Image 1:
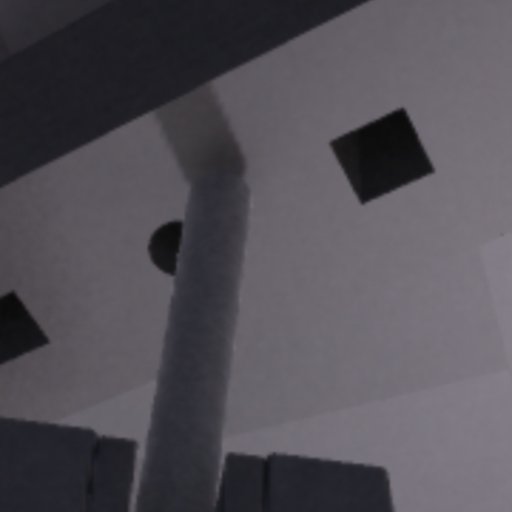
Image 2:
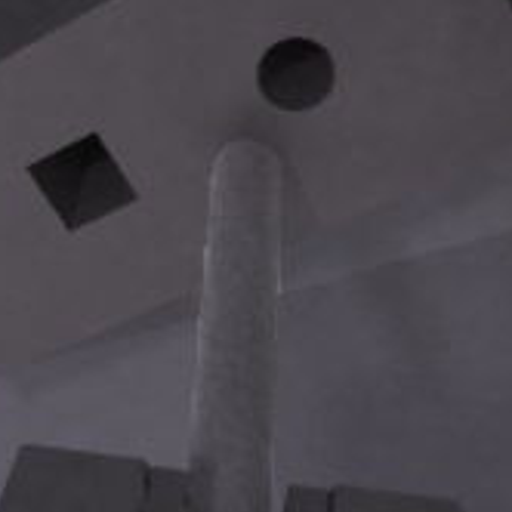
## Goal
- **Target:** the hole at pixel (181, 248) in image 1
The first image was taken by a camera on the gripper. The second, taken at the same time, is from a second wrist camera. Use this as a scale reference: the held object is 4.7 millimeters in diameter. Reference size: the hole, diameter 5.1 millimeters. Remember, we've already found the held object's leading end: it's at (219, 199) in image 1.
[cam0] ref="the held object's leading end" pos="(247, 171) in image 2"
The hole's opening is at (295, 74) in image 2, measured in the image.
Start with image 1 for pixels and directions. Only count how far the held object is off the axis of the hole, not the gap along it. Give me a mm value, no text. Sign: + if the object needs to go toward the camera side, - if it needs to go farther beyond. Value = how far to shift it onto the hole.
-5.9
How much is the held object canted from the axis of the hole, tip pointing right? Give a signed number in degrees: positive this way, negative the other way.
2
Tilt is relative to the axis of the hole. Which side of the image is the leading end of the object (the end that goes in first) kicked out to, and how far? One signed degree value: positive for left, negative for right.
-2°
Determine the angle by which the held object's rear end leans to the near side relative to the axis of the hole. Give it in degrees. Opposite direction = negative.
0
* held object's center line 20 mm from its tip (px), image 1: (196, 364)
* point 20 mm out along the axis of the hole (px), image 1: (162, 412)
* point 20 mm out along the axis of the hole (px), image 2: (281, 245)
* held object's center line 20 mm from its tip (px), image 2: (236, 352)
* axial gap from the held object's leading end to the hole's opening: 2.2 mm
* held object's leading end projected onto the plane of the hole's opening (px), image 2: (249, 154)
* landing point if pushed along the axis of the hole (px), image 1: (221, 183)
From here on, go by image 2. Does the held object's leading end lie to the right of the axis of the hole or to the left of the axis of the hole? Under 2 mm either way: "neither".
left
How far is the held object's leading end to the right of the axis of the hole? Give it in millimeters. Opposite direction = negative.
-2.5
